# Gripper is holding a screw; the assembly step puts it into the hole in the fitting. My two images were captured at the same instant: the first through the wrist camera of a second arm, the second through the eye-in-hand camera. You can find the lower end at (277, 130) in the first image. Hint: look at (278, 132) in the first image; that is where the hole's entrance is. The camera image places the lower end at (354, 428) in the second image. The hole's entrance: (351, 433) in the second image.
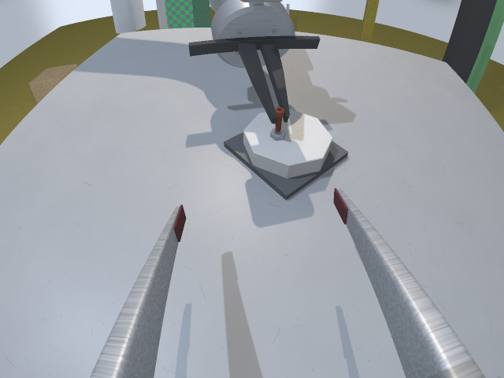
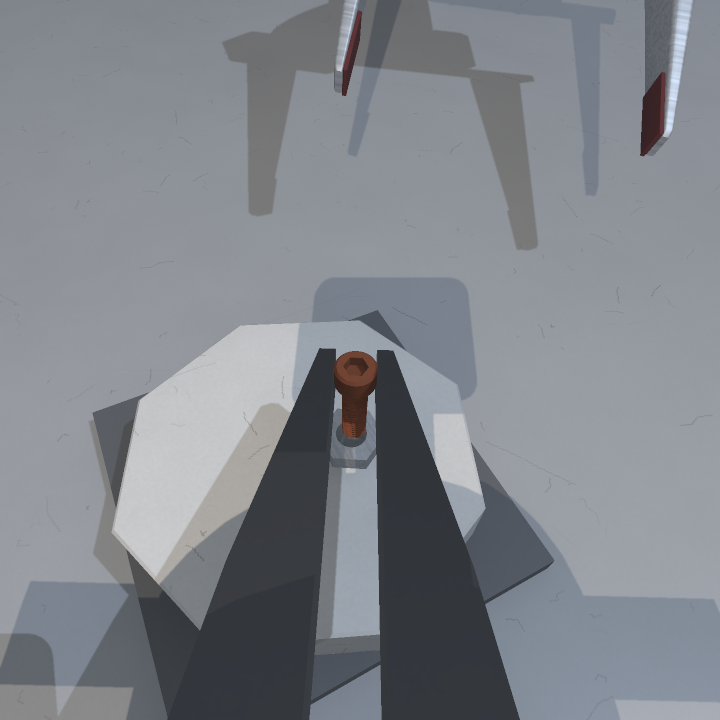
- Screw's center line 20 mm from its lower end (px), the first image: (279, 110)
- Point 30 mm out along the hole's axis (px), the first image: (281, 102)
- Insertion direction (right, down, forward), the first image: [-0.01, 0.65, 0.76]
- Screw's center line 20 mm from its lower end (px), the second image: (355, 370)
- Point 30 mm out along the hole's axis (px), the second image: (353, 341)
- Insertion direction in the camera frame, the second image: [-0.02, 0.61, 0.79]
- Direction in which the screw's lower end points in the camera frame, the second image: [-0.02, 0.61, 0.79]
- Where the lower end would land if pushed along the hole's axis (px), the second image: (353, 433)
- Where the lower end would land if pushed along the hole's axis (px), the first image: (277, 132)

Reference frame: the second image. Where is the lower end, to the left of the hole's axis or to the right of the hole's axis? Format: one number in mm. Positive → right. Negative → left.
0.5

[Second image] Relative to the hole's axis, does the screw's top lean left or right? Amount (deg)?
0°
